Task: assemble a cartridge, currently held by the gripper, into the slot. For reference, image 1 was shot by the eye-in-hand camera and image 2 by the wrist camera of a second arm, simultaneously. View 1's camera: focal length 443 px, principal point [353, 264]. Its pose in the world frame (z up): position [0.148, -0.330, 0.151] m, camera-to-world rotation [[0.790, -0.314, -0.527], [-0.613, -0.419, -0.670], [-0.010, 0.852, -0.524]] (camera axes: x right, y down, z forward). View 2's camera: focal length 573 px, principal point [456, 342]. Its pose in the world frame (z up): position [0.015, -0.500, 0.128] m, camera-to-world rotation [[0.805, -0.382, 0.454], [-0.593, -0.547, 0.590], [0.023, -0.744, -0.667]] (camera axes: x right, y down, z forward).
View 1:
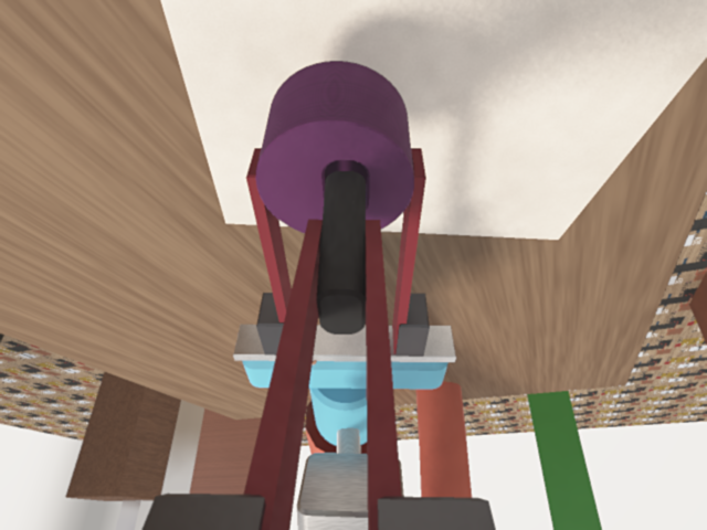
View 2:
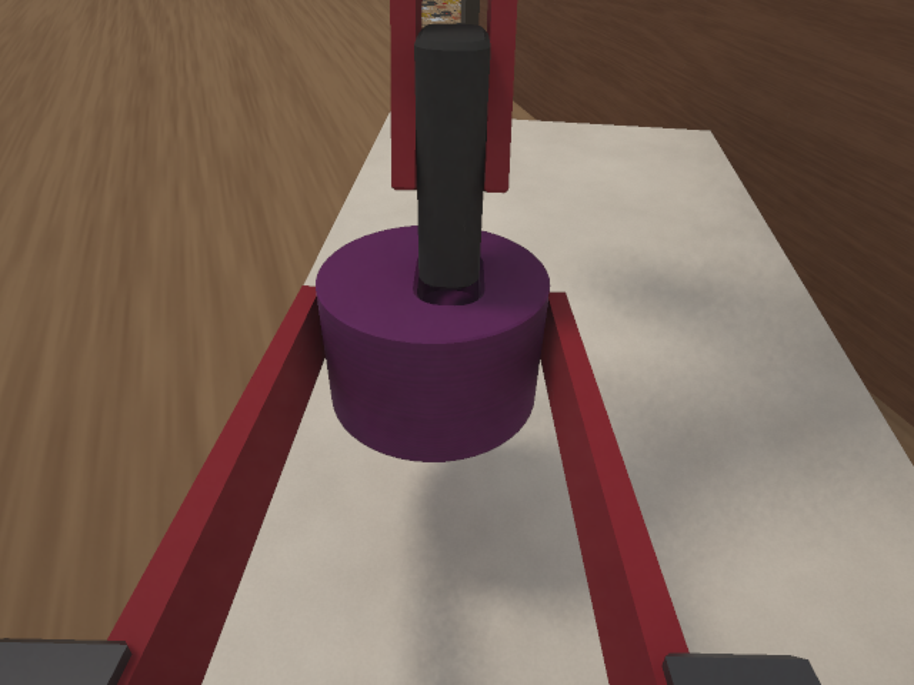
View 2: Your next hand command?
It's lined up and straight, so push it straight in.
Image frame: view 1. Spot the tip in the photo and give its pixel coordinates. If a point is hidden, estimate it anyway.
[345, 195]
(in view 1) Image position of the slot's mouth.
[346, 190]
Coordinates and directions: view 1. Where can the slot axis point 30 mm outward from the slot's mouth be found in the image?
[343, 262]
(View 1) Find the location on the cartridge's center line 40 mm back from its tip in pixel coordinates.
[342, 298]
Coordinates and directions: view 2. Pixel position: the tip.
[449, 265]
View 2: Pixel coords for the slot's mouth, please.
[449, 274]
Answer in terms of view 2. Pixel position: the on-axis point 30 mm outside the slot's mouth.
[451, 137]
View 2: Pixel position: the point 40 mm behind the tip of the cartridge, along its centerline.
[452, 66]
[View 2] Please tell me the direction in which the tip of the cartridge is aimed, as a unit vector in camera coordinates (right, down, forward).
[-0.02, 0.81, 0.59]
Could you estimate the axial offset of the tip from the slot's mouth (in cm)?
0.25 cm
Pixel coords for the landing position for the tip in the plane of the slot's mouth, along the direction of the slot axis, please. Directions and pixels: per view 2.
[449, 274]
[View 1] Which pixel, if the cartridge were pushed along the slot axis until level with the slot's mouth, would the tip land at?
[346, 190]
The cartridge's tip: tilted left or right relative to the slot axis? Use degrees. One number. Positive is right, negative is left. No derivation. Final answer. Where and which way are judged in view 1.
0
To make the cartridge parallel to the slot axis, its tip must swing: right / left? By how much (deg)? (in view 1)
0°
